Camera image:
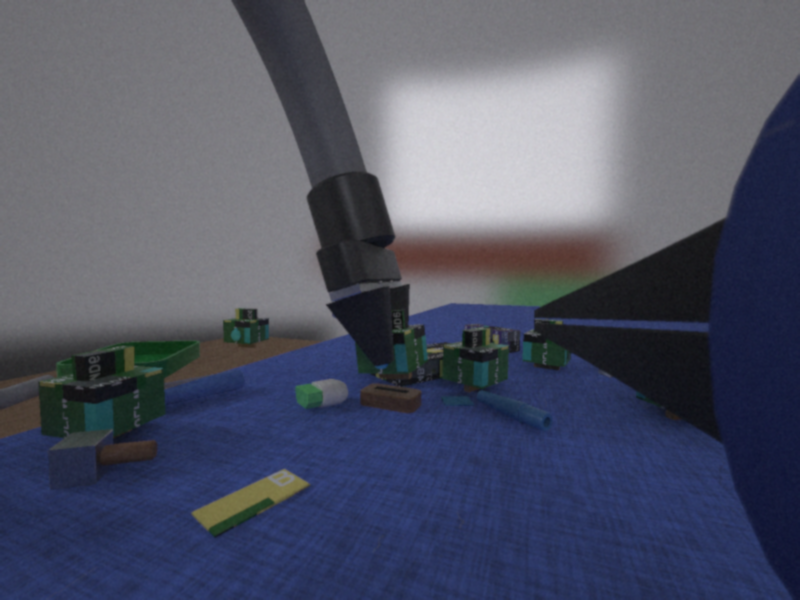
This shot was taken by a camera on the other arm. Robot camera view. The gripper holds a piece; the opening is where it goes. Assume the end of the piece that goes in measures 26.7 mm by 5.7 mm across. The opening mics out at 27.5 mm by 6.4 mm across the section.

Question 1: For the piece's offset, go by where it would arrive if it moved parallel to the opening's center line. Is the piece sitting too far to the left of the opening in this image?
No
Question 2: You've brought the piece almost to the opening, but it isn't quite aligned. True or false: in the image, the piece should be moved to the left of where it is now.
True
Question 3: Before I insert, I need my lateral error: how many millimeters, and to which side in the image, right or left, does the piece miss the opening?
3.1 mm, right
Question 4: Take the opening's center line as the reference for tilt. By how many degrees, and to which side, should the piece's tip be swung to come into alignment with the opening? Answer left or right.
7 degrees, left
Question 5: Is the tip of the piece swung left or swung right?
It's swung right.
